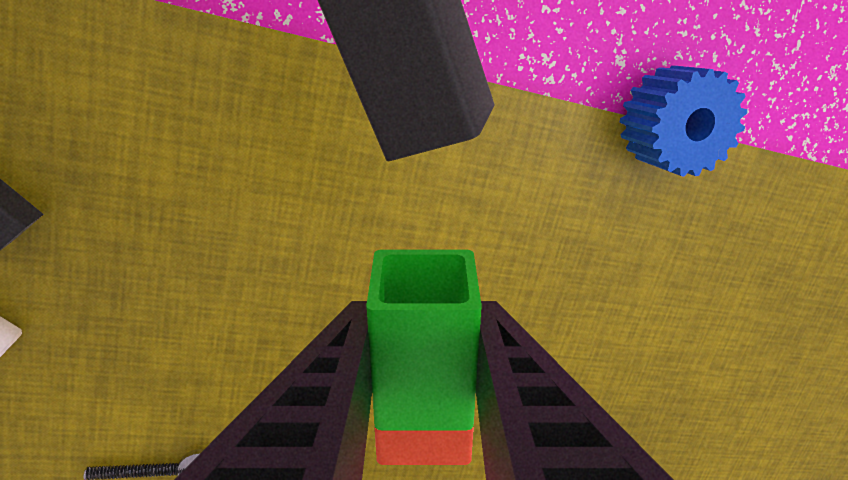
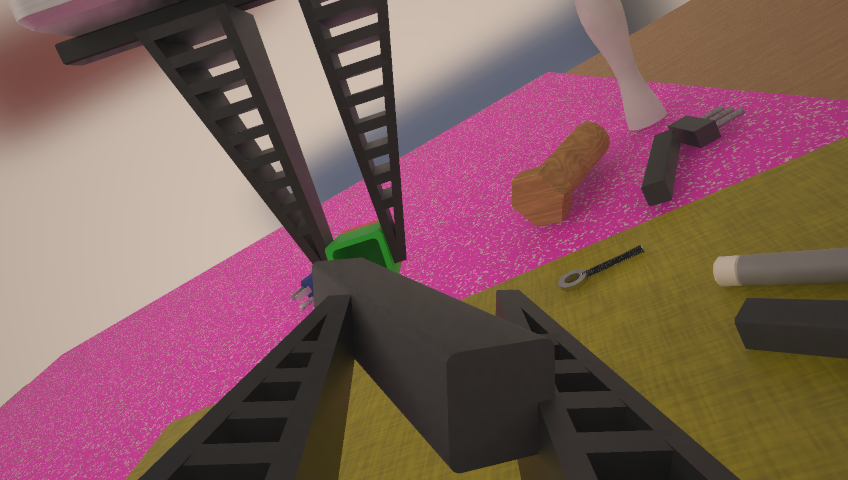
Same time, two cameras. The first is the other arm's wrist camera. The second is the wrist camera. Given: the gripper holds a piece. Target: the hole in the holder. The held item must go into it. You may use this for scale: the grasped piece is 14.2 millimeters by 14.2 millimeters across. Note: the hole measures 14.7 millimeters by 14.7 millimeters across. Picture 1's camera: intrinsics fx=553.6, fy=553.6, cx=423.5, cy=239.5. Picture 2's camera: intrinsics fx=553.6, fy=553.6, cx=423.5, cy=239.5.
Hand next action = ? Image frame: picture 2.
Tilt the piece's rear end 21° left and 3° down in the image, pivoting on its leading end. Turn it 16° counterclockwise, as seen from its rear end. Shift the piece 2.7 mm right. Then guide it straight in.
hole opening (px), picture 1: [423, 277]
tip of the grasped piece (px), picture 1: [441, 131]
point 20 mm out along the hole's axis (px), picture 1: [423, 167]
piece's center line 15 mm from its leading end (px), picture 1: [403, 28]
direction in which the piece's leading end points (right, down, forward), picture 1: [0.36, 0.83, 0.42]
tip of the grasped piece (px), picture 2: [340, 286]
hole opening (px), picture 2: [361, 266]
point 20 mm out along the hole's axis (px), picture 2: [353, 281]
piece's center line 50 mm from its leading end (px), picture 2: [405, 333]
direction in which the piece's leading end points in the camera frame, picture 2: [-0.36, -0.08, 0.93]
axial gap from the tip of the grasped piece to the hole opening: 26.0 mm
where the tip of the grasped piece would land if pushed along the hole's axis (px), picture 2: [352, 266]
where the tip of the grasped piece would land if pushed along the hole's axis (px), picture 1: [439, 280]

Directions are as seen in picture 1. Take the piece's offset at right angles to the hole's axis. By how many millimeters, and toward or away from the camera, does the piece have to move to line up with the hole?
0.8 mm away from the camera.

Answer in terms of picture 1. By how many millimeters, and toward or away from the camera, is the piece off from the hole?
0.8 mm toward the camera.
